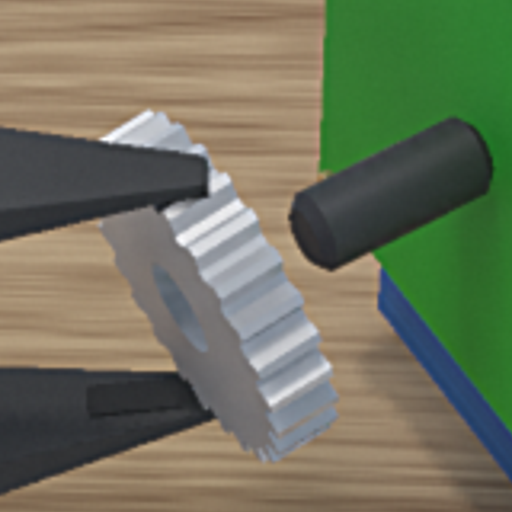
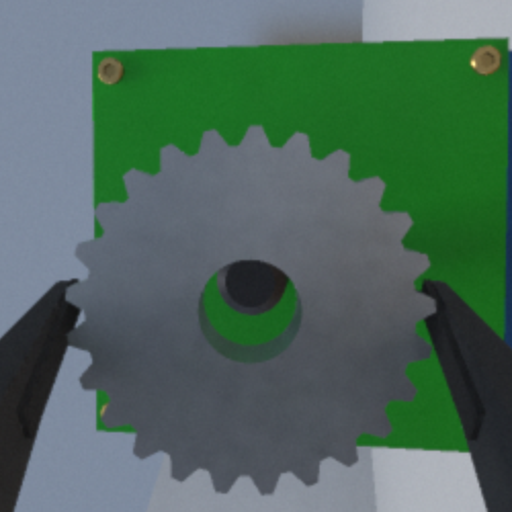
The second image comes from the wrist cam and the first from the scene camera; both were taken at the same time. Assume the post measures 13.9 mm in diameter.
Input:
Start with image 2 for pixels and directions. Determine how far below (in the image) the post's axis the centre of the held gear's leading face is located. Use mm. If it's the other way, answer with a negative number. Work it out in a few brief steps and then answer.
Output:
Leading end at (250, 299), post at (250, 282)
Gap along the axis ≈ 11.9 mm
Pushed straight on, it lands at (257, 286)
Its miss has a component of 4.5 px toward the bottom of the picture
Scale that way ≈ 5.07 px/mm
Offset = 4.5 / 5.07 = 0.9 mm
Answer: 0.9

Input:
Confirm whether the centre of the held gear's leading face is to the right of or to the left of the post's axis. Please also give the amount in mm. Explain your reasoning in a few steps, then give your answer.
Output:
Leading end at (250, 299), post at (250, 282)
Gap along the axis ≈ 11.9 mm
Pushed straight on, it lands at (257, 286)
Its miss has a component of 7.9 px to the right
Scale that way ≈ 5.07 px/mm
Offset = 7.9 / 5.07 = 1.6 mm
Answer: right, 1.6 mm

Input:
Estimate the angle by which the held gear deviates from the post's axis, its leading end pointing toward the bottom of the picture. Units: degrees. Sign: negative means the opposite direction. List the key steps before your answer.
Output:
Leading end at (250, 299)
10 mm back along its center line: (249, 309)
If it were straight, that would be at (242, 311)
The difference has a component of 1.6 px toward the top of the picture
At about 6.24 px/mm, that's 1.6 / 6.24 = 0.3 mm
Its tail end leans asin(0.3 / 10) = 2° that way, so its leading end points toward the bottom of the picture
Answer: 2

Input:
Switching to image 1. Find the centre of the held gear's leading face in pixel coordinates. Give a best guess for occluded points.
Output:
(238, 271)

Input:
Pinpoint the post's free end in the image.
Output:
(304, 237)

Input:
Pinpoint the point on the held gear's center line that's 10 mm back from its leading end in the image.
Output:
(186, 303)

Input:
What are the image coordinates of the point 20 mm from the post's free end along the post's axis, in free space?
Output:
(198, 290)

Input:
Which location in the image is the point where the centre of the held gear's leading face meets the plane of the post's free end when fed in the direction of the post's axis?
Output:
(301, 239)
